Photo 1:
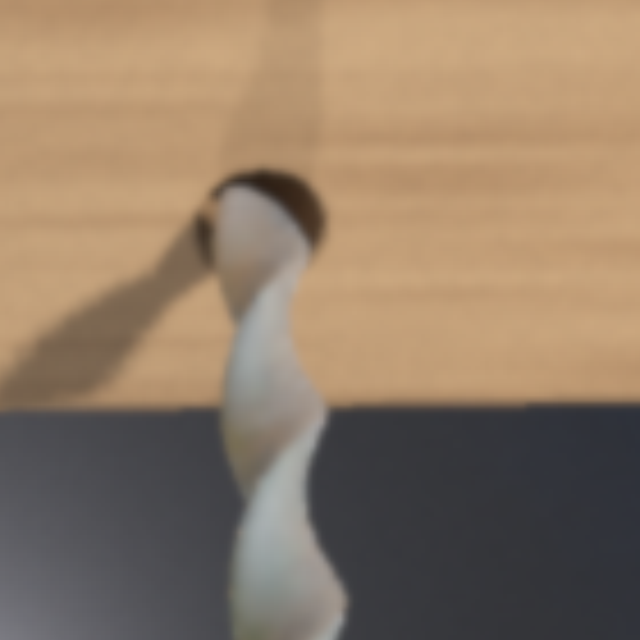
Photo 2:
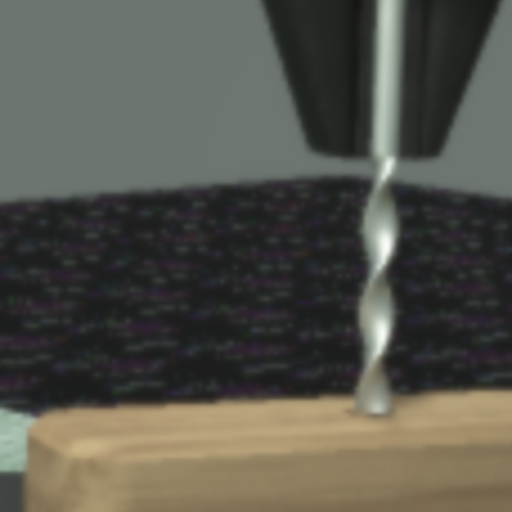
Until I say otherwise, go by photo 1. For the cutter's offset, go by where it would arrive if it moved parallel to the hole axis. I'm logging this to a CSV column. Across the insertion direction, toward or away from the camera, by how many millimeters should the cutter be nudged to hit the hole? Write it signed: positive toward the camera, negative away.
-0.8
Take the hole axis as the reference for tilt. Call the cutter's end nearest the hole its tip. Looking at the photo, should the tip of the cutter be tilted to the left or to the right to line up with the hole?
To the left.
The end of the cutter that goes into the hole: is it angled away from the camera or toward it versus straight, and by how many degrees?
Toward the camera, 3°
